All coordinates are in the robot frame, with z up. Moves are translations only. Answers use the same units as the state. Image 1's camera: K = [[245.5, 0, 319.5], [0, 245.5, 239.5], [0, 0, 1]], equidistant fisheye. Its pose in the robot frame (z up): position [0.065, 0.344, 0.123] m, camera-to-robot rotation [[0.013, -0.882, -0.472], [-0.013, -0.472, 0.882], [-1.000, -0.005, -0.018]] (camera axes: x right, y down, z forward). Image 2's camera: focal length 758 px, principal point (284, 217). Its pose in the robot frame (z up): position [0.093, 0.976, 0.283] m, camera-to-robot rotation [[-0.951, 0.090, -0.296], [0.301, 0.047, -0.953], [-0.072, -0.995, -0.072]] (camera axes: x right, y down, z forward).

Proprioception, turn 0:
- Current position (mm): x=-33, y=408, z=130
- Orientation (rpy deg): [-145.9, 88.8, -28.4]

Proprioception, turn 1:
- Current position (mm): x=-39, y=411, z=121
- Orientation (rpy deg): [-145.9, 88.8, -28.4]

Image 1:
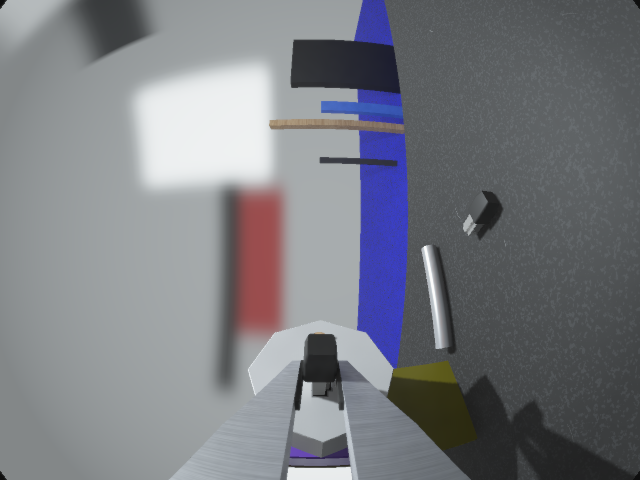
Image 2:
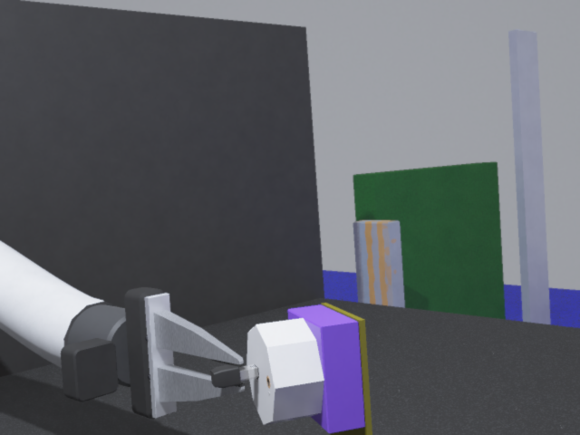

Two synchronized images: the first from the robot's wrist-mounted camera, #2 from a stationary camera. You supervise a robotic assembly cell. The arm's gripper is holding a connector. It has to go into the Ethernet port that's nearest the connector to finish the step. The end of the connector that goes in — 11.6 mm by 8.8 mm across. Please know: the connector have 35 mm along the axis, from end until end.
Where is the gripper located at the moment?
x=-39, y=411, z=121
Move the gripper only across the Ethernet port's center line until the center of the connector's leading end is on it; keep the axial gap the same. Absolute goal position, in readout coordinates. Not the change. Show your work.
Now at x=-39, y=411, z=121
Move by x=0, y=0, z=-1
x: -39 + 0 = -39
y: 411 + 0 = 411
z: 121 - 1 = 120
Answer: x=-39, y=411, z=120
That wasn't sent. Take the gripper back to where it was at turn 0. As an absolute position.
x=-33, y=408, z=130
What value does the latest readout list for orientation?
[-145.9, 88.8, -28.4]
